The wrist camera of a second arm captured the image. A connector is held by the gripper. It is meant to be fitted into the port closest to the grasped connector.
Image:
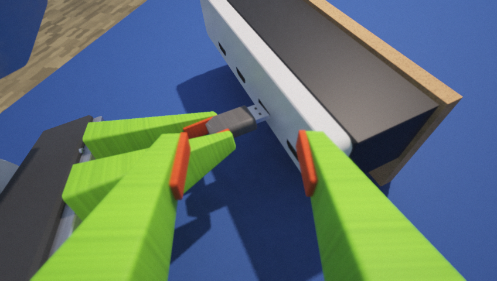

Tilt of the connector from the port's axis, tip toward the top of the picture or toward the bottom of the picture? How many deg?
Down, 1°

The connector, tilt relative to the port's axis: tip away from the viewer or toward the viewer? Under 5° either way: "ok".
ok

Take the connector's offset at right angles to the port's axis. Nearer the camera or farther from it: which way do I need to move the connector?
Farther from it.

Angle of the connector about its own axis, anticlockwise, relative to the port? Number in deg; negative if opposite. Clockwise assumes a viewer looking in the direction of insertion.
12
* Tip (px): (264, 111)
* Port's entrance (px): (264, 108)
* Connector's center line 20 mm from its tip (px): (233, 123)
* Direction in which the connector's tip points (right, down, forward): [0.91, -0.36, 0.20]
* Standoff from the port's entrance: 2 mm
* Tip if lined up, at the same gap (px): (261, 110)
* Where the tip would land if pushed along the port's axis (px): (267, 110)
